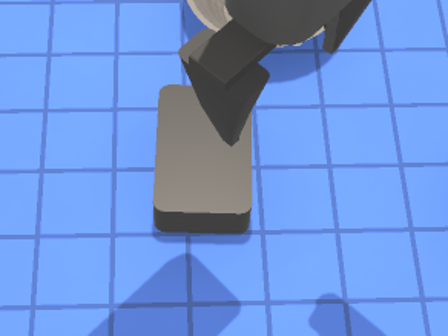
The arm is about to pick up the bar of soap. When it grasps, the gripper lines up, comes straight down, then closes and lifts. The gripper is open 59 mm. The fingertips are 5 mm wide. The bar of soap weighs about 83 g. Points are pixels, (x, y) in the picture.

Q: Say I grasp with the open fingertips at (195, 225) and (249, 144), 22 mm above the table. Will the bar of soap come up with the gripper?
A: No.
